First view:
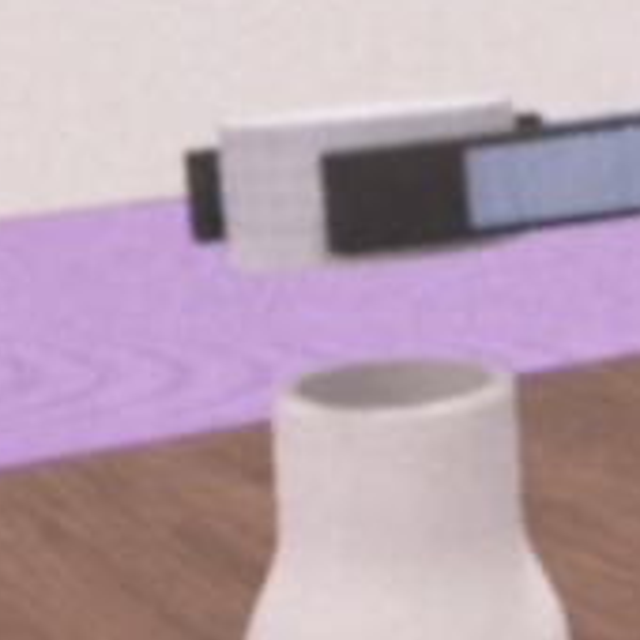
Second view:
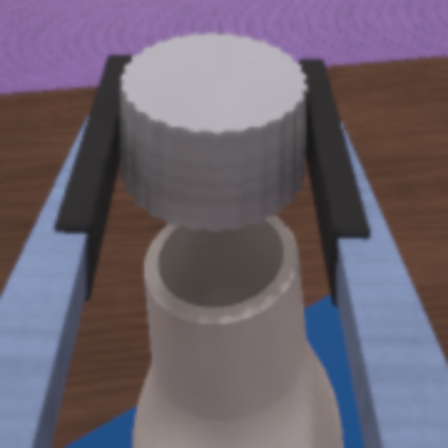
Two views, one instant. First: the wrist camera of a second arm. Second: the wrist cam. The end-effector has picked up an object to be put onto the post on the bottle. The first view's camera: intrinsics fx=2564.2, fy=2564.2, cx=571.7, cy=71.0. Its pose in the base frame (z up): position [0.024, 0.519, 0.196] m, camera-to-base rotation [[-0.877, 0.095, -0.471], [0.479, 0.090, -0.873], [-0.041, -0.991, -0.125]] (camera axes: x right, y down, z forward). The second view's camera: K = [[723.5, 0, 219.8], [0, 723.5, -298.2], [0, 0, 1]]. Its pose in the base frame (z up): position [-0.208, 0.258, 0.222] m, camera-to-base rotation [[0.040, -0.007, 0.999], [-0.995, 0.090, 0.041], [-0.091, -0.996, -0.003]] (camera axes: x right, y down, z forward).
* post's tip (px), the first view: (393, 383)
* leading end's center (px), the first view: (377, 249)
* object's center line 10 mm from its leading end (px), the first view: (369, 156)
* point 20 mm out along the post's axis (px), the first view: (384, 200)
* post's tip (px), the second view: (220, 254)
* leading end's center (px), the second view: (212, 162)
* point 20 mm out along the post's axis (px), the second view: (210, 136)
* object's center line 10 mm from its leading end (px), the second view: (213, 104)
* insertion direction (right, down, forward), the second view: [0.09, 1.00, 0.00]
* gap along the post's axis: 14.9 mm
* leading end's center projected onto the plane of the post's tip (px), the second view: (220, 249)
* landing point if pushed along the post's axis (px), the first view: (384, 384)
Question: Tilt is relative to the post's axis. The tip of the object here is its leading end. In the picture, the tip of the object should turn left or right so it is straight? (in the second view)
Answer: right
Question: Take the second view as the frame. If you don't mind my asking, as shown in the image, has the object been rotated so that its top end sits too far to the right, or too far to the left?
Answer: Its top end sits 6° too far to the right.
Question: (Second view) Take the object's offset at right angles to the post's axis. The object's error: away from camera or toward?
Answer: Away from the camera.
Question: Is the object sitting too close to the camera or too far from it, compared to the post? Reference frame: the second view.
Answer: Too far
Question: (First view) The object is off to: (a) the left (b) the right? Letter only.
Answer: a
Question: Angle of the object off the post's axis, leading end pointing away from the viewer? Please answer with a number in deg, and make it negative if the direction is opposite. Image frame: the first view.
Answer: -6
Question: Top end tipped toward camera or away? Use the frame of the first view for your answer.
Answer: away
